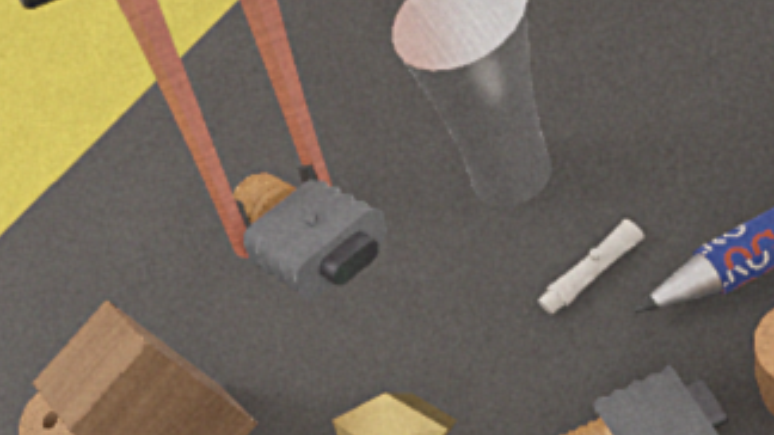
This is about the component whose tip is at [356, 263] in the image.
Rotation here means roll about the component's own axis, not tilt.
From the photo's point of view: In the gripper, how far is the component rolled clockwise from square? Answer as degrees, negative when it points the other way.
-10.5
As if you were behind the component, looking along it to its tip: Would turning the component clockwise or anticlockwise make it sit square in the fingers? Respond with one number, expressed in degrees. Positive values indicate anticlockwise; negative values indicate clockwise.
+10.5
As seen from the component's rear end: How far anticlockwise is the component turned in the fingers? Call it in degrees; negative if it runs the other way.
-10.5
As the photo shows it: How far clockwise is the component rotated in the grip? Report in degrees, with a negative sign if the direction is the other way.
-10.5
